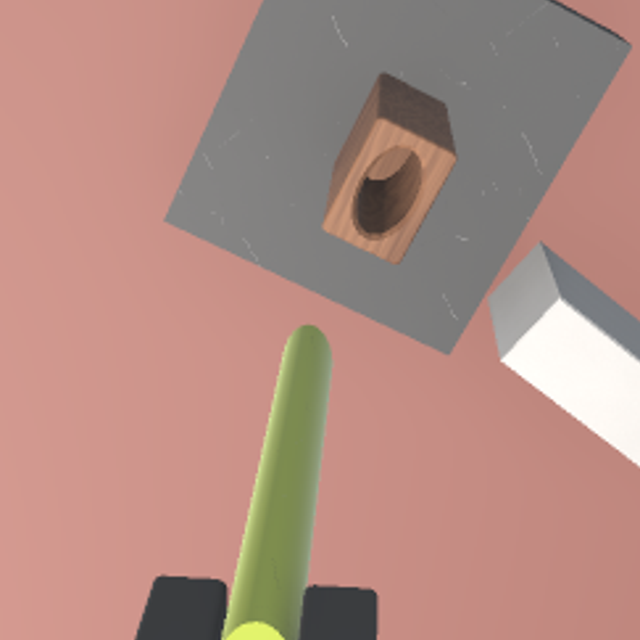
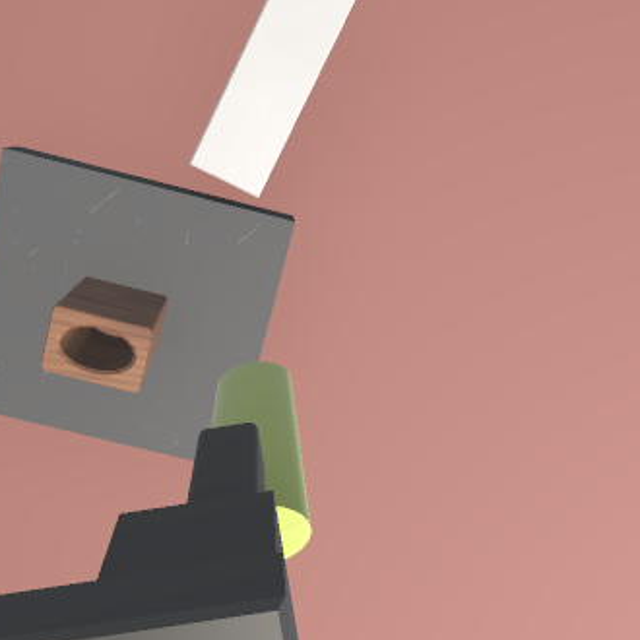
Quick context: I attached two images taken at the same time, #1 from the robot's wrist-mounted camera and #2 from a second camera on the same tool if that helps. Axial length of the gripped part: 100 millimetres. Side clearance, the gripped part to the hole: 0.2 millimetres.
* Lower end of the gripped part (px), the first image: x=307, y=365
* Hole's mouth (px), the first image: x=388, y=193
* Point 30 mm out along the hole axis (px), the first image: x=388, y=240
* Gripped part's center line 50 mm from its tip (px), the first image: x=287, y=486
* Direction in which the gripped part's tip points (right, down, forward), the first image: [0.02, -0.39, 0.92]
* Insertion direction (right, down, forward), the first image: [0.02, -0.39, 0.92]
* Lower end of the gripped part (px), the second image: x=254, y=382
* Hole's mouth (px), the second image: x=95, y=349
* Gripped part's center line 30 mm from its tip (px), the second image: x=253, y=415
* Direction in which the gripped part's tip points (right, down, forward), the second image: [0.00, -0.19, 0.98]
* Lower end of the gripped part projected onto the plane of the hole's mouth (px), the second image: x=254, y=381
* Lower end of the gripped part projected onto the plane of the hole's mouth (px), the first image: x=307, y=363
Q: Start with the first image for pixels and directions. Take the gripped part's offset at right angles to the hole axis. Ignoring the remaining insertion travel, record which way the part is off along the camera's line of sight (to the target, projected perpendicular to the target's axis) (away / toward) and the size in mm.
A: Away, 42.4 mm
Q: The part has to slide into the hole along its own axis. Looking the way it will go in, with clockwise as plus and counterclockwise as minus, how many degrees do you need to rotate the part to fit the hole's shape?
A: +23°
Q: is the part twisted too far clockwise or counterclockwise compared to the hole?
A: counterclockwise
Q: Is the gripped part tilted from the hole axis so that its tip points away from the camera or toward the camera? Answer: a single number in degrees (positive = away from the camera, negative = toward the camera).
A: 0
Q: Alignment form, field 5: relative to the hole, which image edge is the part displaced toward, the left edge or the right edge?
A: Left edge
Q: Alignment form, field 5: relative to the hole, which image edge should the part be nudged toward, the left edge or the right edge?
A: Right edge
